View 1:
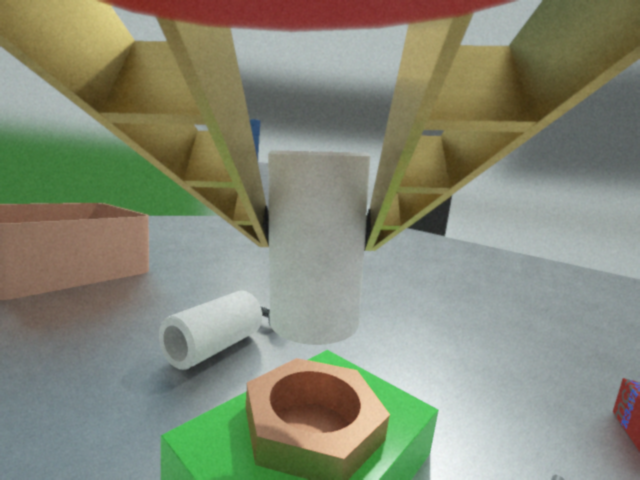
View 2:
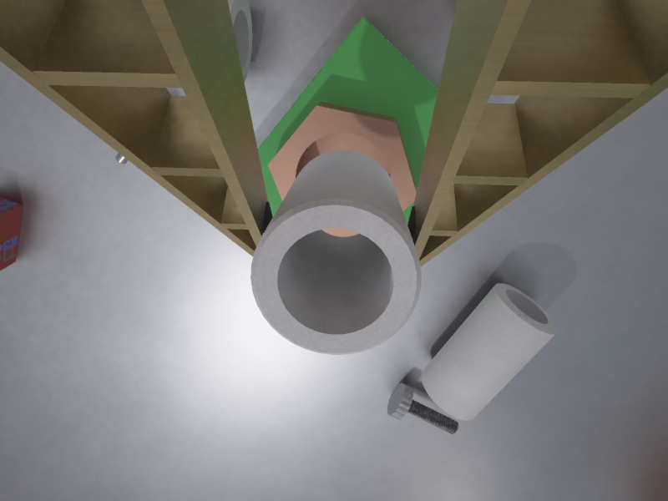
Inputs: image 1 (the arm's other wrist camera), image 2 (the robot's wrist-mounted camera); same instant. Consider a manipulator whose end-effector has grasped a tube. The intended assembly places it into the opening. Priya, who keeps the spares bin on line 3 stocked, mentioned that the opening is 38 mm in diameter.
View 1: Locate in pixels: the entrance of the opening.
(315, 397)
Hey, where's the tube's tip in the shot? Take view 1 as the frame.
(314, 319)
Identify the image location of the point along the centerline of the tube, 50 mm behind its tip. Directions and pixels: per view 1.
(318, 189)
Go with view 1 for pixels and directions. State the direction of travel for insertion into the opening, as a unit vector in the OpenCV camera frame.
[-0.09, 0.98, 0.19]
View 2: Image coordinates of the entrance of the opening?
(342, 181)
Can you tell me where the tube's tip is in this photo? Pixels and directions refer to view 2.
(343, 203)
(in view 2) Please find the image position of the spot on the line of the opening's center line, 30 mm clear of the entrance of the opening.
(334, 205)
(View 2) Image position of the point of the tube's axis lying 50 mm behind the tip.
(337, 259)
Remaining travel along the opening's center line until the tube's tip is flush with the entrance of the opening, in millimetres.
36.0 mm
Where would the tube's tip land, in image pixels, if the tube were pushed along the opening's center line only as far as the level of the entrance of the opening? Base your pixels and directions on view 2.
(351, 174)
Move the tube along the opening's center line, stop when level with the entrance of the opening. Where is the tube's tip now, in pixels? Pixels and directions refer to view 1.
(306, 401)
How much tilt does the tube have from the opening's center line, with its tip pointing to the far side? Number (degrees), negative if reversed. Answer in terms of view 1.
4
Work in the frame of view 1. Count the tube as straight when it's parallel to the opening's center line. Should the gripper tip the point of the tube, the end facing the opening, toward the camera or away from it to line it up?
Toward the camera
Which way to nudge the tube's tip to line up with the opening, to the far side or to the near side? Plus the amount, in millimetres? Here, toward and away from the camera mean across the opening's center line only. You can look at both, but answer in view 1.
far side, 3.0 mm
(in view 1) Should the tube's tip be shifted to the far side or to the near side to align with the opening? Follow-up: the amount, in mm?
far side, 3.0 mm
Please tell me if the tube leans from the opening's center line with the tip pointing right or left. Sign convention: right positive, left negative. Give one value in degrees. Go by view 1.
4
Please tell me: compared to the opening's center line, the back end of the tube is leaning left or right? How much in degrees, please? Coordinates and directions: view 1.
left, 4°
